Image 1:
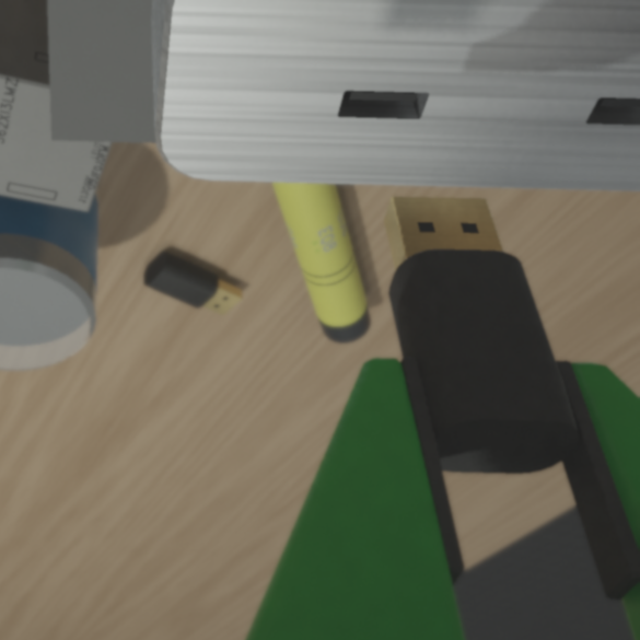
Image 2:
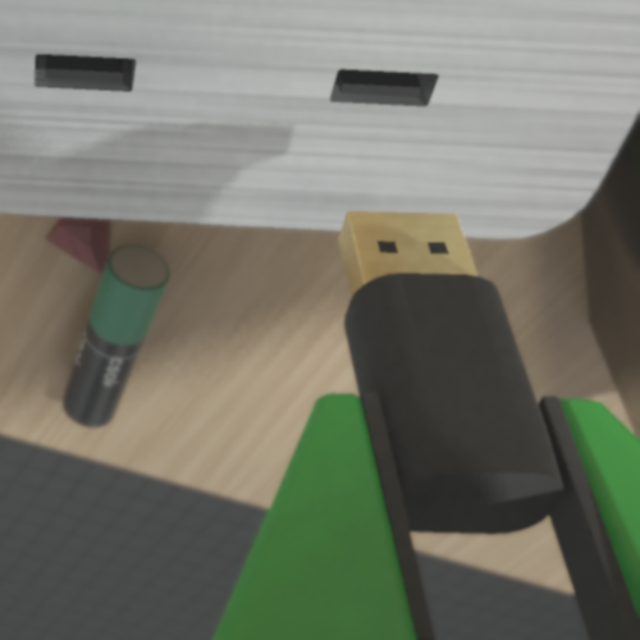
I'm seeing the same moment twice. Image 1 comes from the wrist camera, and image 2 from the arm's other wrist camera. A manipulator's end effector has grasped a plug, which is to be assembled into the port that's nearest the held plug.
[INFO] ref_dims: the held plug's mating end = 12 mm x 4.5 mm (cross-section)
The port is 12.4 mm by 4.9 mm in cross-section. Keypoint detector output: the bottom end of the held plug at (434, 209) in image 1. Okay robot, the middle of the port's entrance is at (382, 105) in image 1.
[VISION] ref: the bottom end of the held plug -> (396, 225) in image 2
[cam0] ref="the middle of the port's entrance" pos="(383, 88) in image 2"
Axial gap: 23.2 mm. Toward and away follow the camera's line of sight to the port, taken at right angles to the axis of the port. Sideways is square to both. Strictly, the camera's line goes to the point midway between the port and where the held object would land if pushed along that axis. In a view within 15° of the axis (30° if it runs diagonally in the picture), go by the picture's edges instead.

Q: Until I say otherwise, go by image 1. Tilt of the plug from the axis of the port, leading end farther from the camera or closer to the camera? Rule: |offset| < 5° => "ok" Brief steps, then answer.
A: If it were straight, the plug would be seen about 48° from end-on
It's seen about 45° from end-on
Its rear end leans 48 - 45 = 3° closer to the camera, so its leading end points farther from the camera
So: ok
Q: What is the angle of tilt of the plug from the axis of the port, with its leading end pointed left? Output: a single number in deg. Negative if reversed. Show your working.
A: Leading end at (434, 209)
30 mm back along its center line: (488, 400)
If it were straight, that would be at (490, 405)
The difference has a component of 1.1 px left
At about 9.89 px/mm, that's 1.1 / 9.89 = 0.1 mm
Its rear end leans asin(0.1 / 30) = 0° that way
So: 0
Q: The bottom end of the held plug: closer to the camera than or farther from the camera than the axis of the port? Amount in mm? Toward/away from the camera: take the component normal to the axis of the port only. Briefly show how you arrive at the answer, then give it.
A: Image 1: leading end at (434, 209), port at (382, 105)
Image 2: leading end at (396, 225), port at (383, 88)
Let g be the gap along the axis, d the offset away from image 1's camera, and s the offset to the right in image 1
s ≈ 2.7 mm
In image 1 it looks 14.5 mm out along the axis: 0.66 g + 0.75 d - 0.01 s = 14.5
In image 2 it looks 14.7 mm out along the axis: 0.6 g - 0.8 d - 0.03 s = 14.7
Solving: g = 23.2 mm, d = -1.1 mm
So: closer, 1.1 mm
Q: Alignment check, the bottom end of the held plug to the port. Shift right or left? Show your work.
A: Leading end at (434, 209), port at (382, 105)
Gap along the axis ≈ 23.2 mm
Pushed straight in, it lands at (400, 94)
Its miss has a component of 20.3 px right
Scale that way ≈ 7.39 px/mm
Offset = 20.3 / 7.39 = 2.7 mm
So: left
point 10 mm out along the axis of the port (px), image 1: (395, 151)
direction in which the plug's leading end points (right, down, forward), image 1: [0.03, -0.77, 0.64]
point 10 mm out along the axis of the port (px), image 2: (398, 138)
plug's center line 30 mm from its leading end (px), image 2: (458, 449)
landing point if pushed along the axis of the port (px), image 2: (362, 100)
